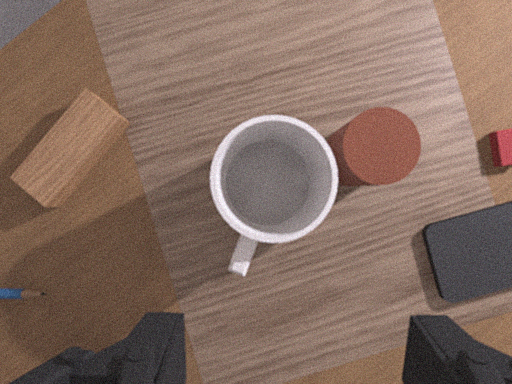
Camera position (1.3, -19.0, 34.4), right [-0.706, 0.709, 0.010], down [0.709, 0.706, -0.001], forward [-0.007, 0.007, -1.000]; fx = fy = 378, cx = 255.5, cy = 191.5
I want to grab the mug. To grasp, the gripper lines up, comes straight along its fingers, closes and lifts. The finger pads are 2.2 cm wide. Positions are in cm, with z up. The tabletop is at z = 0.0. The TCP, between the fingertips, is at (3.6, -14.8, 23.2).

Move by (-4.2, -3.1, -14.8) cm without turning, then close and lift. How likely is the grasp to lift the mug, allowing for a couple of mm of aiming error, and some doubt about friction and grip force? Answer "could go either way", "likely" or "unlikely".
unlikely

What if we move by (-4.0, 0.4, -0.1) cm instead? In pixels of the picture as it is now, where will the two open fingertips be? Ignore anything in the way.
(291, 257) and (507, 260)

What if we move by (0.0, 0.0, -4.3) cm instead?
(204, 303) and (362, 304)
